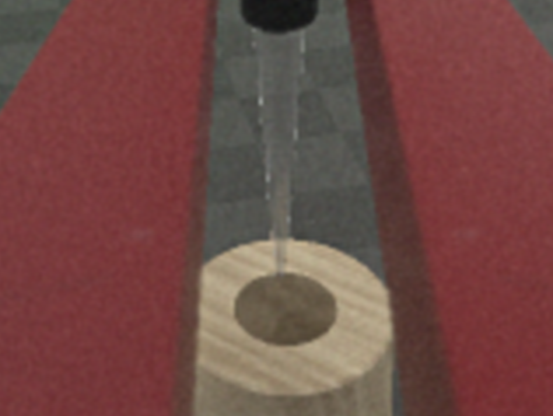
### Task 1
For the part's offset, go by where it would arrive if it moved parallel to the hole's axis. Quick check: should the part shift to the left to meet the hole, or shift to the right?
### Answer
It should shift to the right.
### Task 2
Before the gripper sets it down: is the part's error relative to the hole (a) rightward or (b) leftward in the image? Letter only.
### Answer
b
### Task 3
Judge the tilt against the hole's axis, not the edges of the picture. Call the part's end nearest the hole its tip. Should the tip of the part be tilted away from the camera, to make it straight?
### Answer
No
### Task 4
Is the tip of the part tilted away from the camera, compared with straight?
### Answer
Yes
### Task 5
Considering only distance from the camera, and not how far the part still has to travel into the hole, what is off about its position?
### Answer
It is too far from the camera
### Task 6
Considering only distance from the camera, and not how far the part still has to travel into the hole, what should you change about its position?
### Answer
Move it closer to the camera
